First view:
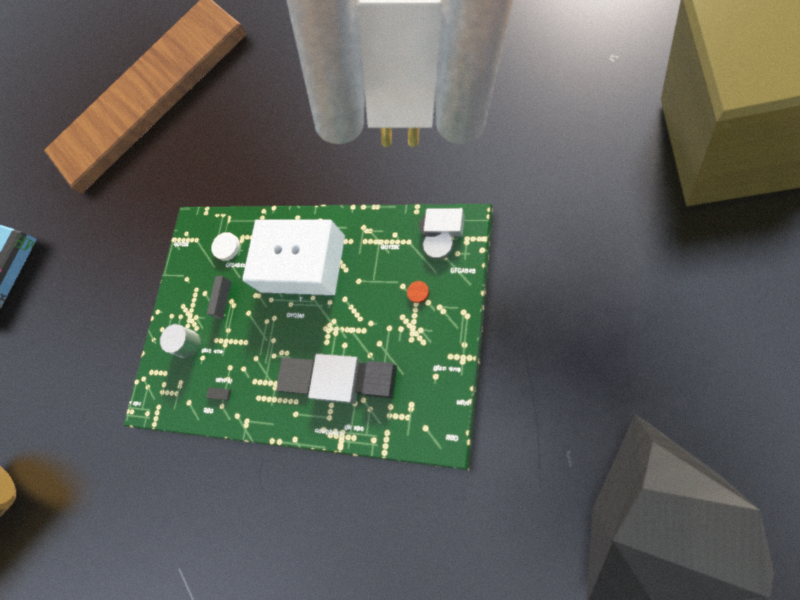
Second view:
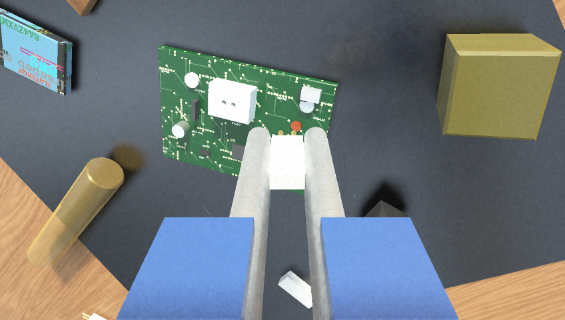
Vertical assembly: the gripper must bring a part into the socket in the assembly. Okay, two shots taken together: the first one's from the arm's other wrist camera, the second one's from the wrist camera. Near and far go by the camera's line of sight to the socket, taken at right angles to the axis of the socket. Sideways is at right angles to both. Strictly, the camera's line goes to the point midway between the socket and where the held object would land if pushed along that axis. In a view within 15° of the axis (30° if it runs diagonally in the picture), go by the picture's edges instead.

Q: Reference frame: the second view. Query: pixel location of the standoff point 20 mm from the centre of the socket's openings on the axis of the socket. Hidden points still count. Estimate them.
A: (209, 118)

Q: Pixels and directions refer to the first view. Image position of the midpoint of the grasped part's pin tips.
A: (399, 142)

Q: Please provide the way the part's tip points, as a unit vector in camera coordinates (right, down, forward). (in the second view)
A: [0.00, -0.48, 0.88]

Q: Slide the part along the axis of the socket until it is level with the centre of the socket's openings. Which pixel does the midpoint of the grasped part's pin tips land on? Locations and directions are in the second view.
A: (306, 104)

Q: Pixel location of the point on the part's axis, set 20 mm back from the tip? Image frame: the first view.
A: (399, 69)

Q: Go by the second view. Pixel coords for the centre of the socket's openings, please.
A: (228, 104)

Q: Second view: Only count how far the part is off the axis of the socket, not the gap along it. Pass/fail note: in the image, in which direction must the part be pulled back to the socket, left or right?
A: Left

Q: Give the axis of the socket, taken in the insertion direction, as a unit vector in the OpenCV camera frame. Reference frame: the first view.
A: [0.28, 0.31, 0.91]

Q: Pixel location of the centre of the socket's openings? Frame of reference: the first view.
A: (286, 250)

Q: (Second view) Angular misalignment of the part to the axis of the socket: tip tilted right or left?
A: Left

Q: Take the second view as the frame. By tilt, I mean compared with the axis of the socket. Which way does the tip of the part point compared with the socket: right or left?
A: Left

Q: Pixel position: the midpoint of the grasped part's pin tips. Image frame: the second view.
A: (287, 132)

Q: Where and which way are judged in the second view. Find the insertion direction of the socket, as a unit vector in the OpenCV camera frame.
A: [0.28, -0.46, 0.84]

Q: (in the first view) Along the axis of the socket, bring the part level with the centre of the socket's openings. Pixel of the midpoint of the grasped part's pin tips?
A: (437, 217)

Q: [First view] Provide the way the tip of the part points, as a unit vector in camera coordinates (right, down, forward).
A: [0.00, 0.32, 0.95]

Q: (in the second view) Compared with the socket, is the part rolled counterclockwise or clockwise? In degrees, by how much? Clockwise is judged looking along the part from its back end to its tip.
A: Counterclockwise, 8 degrees

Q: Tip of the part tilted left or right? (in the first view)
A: Left

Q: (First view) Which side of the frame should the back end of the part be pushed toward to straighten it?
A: Left
